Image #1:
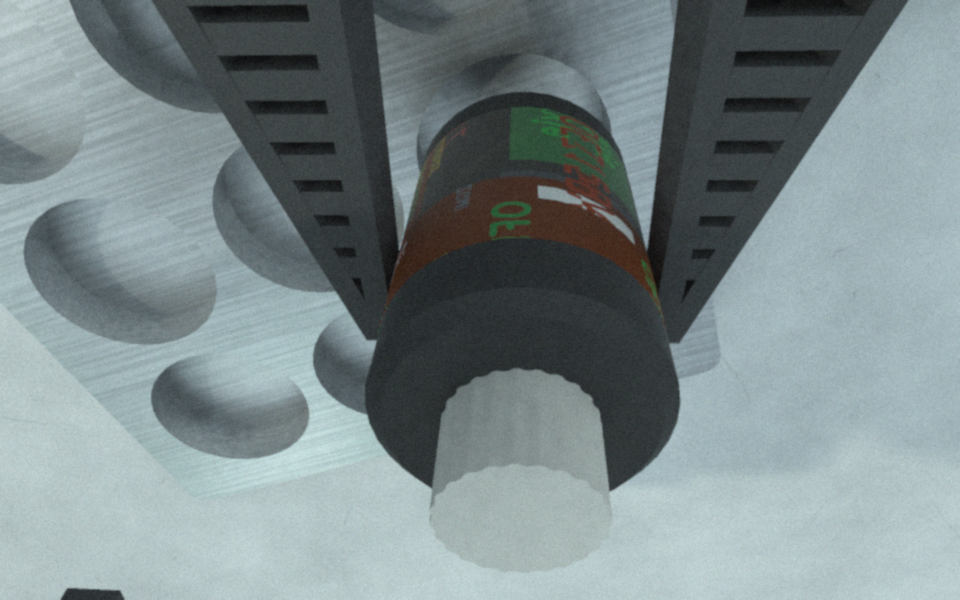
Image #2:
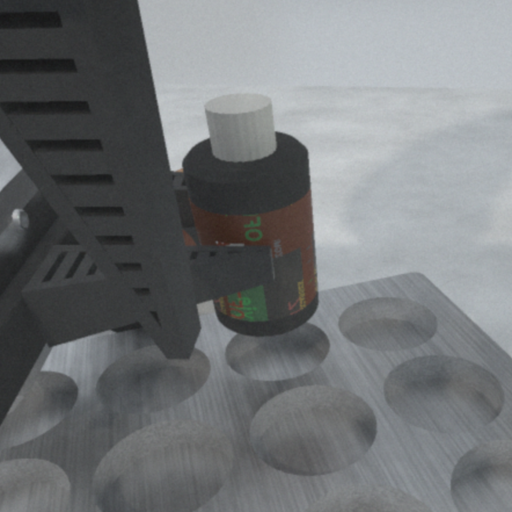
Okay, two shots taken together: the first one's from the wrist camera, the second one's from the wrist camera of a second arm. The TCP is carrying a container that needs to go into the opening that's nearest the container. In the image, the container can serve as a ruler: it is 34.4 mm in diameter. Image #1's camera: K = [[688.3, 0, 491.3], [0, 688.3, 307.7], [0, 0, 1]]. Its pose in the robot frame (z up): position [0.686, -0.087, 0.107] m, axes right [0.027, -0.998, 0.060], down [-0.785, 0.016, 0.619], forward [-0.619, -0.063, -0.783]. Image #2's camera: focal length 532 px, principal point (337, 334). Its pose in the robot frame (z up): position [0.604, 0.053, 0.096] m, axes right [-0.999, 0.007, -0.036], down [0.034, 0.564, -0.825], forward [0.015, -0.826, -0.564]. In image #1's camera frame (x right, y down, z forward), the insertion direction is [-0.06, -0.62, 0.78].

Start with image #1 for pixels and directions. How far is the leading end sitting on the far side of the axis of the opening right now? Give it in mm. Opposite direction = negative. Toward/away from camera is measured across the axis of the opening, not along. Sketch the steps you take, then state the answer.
Image #1: leading end at (522, 186), opening at (514, 152)
Image #2: leading end at (268, 307), opening at (277, 347)
Let g be the gap along the axis, d the offset away from image #1's camera, and s the offset to the right in image #1
s ≈ 0.2 mm
In image #1 it looks 5.8 mm out along the axis: 0.44 g + 0.9 d = 5.8
In image #2 it looks 13.5 mm out along the axis: 0.82 g + 0.04 d + 0.57 s = 13.5
Solving: g = 16.4 mm, d = -1.6 mm
So: -1.6

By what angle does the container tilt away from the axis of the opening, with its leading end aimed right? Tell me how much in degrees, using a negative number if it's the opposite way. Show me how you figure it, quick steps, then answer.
Leading end at (522, 186)
50 mm back along its center line: (520, 401)
If it were straight, that would be at (564, 401)
The difference has a component of 42.9 px left
At about 8.93 px/mm, that's 42.9 / 8.93 = 4.8 mm
Its rear end leans asin(4.8 / 50) = 6° that way, so its leading end points right
So: +6

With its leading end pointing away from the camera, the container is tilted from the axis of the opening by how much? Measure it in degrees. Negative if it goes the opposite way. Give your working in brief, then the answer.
Leading end at (522, 186)
50 mm back along its center line: (520, 401)
If it were straight, that would be at (564, 401)
The difference has a component of 6.3 px toward the camera
At about 6.2 px/mm, that's 6.3 / 6.2 = 1.0 mm
Its rear end leans asin(1.0 / 50) = 1° that way, so its leading end points away from the camera
So: +1
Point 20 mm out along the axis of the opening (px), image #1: (525, 205)
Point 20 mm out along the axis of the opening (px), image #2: (271, 298)
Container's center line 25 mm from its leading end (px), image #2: (258, 242)
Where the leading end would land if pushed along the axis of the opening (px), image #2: (273, 347)
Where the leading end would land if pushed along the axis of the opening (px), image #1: (514, 144)
